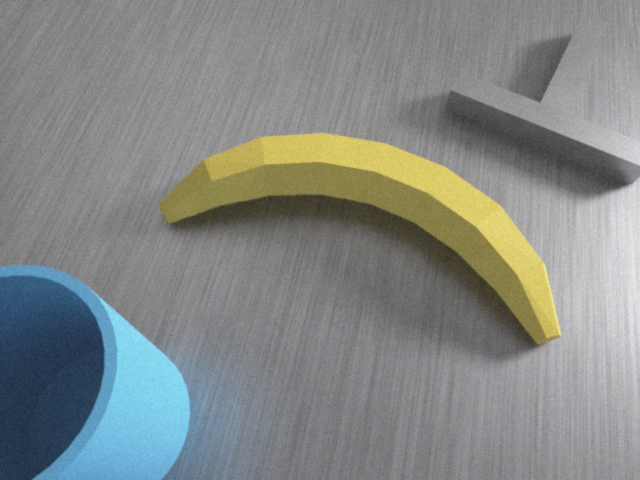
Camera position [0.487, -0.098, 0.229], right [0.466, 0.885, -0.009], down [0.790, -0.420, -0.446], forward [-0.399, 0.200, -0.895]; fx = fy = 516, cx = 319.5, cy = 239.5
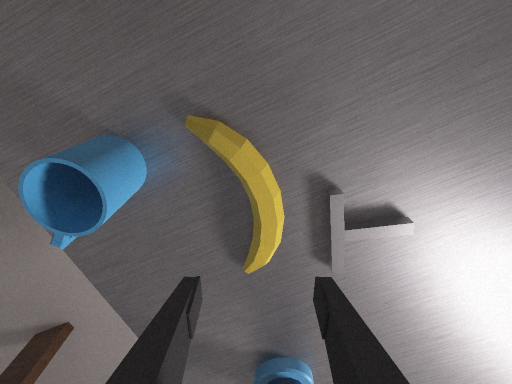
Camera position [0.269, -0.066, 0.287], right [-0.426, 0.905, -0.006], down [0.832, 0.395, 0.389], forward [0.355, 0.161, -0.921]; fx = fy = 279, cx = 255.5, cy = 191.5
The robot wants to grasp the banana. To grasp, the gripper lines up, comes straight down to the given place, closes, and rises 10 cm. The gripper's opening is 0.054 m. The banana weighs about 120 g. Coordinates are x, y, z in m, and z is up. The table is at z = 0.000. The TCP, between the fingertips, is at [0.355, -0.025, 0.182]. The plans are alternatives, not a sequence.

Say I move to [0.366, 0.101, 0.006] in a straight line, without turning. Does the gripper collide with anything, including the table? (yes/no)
yes

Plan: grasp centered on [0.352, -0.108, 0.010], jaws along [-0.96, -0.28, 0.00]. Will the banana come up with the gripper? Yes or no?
No

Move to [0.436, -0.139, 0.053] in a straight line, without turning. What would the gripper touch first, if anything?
The mug
